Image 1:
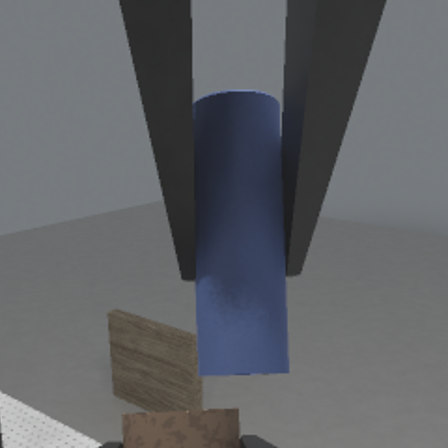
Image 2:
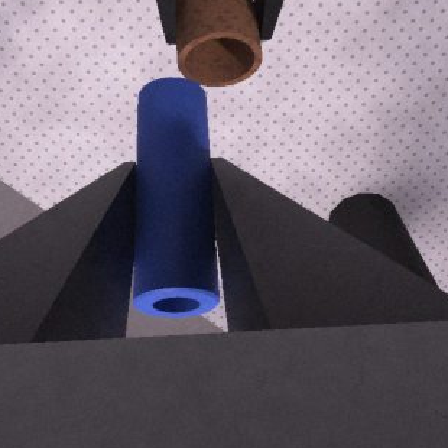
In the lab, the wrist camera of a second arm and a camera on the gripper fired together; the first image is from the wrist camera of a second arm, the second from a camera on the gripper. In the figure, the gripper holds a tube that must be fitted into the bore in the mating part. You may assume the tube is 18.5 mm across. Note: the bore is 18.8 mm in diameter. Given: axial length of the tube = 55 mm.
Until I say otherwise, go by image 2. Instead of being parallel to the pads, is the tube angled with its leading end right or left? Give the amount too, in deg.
right, 1 degree
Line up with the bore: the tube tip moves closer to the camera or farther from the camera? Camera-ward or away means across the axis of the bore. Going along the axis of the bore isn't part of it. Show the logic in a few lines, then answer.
Image 2: leading end at (172, 98), bore at (219, 61)
Image 1: leading end at (243, 374), bore at (180, 411)
Let g be the gap along the axis, d the offset away from image 2's camera, and s the offset to the right in image 2
s ≈ -13.5 mm
In image 2 it looks 8.6 mm out along the axis: 0.77 g + 0.63 d + 0.04 s = 8.6
In image 1 it looks 6.8 mm out along the axis: 1.0 g + 0.01 d = 6.8
Solving: g = 6.7 mm, d = 6.3 mm
So: closer
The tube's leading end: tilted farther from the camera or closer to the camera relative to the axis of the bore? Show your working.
Leading end at (172, 98)
50 mm back along its center line: (176, 281)
If it were straight, that would be at (179, 283)
The difference has a component of 2.0 px closer to the camera
At about 1.51 px/mm, that's 2.0 / 1.51 = 1.3 mm
Its tail end leans asin(1.3 / 50) = 1° that way, so its leading end points farther from the camera
So: farther
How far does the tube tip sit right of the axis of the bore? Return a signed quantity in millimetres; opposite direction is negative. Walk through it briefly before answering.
Leading end at (172, 98), bore at (219, 61)
Gap along the axis ≈ 6.7 mm
Pushed straight in, it lands at (171, 79)
Its miss has a component of 49.7 px left
Scale that way ≈ 3.68 px/mm
Offset = 49.7 / 3.68 = 13.5 mm
So: -13.5
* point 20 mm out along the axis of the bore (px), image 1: (175, 309)
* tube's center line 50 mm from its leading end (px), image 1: (234, 131)
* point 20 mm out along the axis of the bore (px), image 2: (226, 123)
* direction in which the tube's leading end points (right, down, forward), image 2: [-0.03, -0.80, 0.60]
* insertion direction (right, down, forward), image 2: [-0.04, -0.81, 0.58]
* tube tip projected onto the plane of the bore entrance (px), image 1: (245, 407)
